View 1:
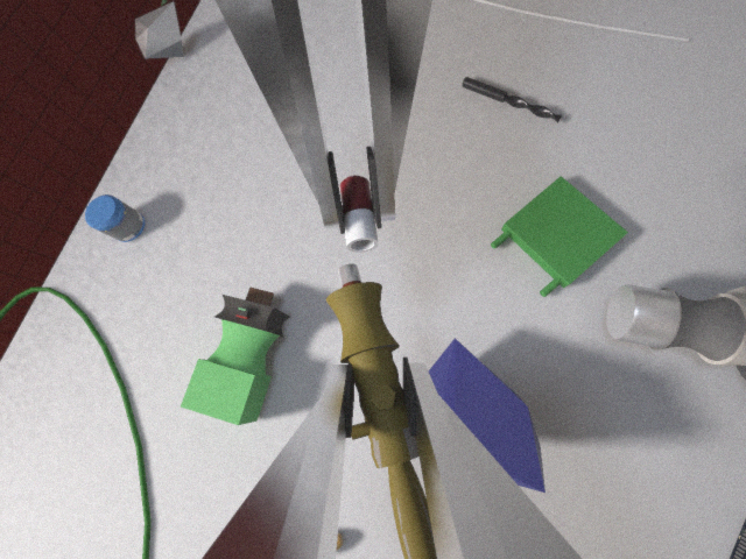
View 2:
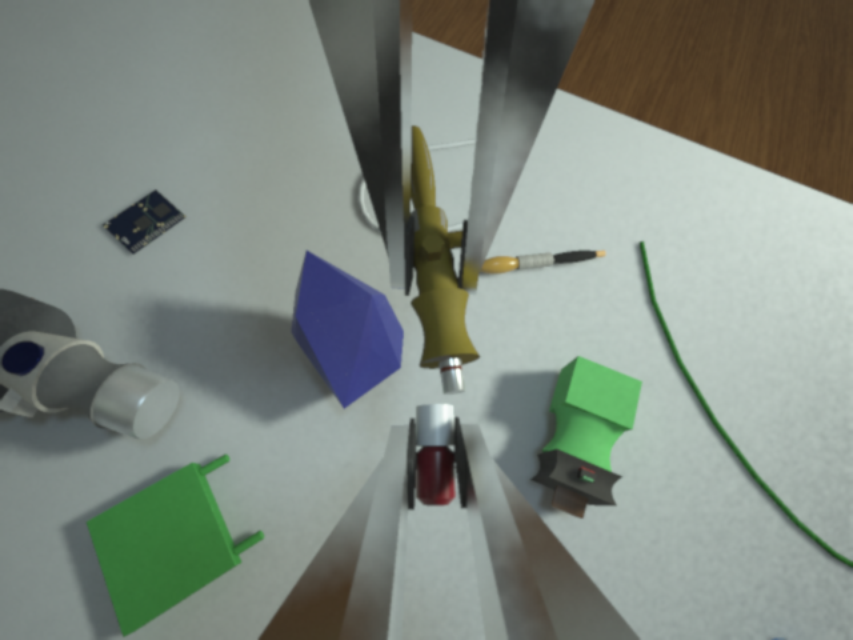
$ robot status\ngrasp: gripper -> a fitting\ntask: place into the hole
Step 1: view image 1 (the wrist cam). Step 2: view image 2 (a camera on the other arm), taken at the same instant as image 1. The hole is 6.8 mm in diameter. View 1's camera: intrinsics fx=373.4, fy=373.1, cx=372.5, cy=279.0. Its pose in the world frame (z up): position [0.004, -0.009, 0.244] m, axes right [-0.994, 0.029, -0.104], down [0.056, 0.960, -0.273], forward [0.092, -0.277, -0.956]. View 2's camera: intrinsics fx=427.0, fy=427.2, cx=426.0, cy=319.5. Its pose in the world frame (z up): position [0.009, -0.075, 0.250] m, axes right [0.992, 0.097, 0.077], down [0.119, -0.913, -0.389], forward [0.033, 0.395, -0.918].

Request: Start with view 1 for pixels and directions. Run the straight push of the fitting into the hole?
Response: No. Tilt the fitting's tail end 8° left, pivoting on its leading end. Shift the fitting 0.0056 m right and 0.0058 m to the near side. Then slide it straight in.
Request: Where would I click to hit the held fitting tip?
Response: (347, 268)
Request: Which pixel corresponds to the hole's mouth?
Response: (362, 245)
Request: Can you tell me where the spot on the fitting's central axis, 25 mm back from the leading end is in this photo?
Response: (367, 343)
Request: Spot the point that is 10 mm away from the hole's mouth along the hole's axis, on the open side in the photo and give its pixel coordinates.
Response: (366, 275)
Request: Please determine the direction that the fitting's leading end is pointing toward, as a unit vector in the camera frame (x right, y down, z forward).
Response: [-0.26, -0.90, 0.36]
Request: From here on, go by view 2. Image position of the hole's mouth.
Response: (434, 406)
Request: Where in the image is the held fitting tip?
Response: (454, 392)
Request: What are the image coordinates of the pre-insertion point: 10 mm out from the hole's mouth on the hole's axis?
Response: (434, 369)
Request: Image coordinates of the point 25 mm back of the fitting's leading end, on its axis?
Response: (441, 309)
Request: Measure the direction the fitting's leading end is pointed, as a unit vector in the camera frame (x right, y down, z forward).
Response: [0.14, 0.94, -0.31]
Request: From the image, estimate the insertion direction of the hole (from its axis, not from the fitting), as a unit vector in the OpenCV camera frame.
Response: [0.01, 0.95, -0.32]
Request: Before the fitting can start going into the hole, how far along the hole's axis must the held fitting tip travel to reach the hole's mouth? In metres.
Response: 0.0045 m
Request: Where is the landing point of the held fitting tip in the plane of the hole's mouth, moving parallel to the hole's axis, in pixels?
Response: (455, 408)
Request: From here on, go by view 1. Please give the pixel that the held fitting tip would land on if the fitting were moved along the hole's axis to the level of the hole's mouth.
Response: (346, 255)
